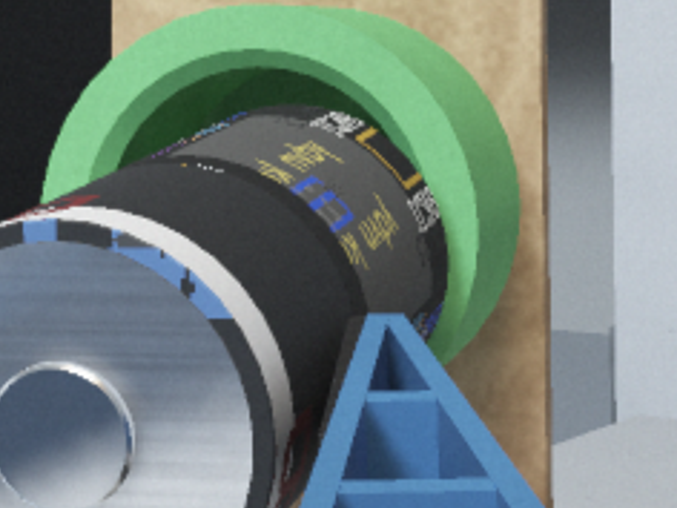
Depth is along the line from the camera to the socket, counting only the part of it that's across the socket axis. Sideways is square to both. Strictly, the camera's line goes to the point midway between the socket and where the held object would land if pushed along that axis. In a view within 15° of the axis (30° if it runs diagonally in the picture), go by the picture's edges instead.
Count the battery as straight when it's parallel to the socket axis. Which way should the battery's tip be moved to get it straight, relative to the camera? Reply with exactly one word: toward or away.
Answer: away
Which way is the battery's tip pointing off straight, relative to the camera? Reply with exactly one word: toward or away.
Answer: toward
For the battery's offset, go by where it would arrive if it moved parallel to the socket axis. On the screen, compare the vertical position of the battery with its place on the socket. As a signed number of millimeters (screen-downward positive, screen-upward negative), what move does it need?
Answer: -4.4 mm
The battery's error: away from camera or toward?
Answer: Toward the camera.
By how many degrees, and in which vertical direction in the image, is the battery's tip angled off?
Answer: 4.8° up
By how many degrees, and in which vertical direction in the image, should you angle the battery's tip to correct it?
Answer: 4.8° down
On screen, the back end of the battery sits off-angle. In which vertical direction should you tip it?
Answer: Up
